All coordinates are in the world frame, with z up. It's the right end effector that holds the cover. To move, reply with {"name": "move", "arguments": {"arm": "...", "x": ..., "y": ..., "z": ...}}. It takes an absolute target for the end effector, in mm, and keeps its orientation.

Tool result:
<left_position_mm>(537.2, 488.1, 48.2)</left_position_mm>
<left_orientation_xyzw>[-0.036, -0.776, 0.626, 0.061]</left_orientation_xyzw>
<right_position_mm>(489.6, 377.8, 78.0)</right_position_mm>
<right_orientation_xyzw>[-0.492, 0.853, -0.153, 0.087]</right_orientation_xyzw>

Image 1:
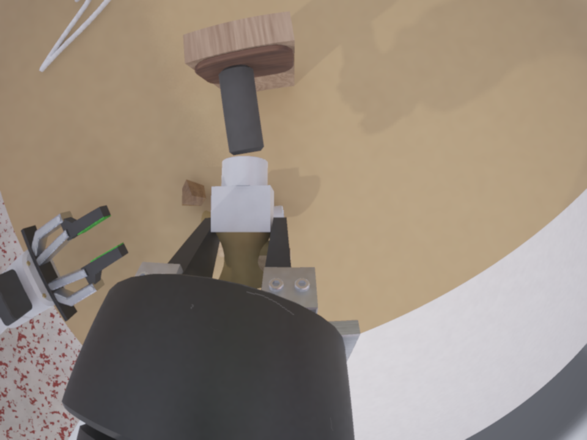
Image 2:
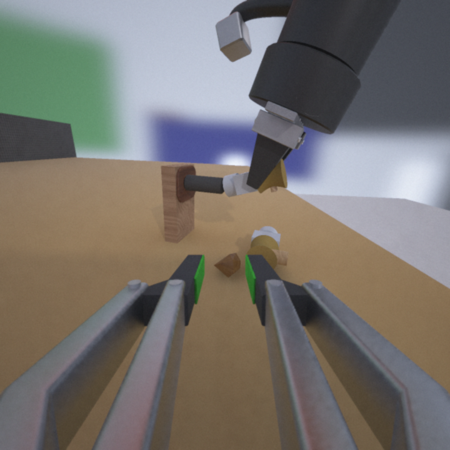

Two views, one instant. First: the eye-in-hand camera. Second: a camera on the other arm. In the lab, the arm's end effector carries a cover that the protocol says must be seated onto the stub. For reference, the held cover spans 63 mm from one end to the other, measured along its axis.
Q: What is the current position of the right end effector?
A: (489.6, 377.8, 78.0)
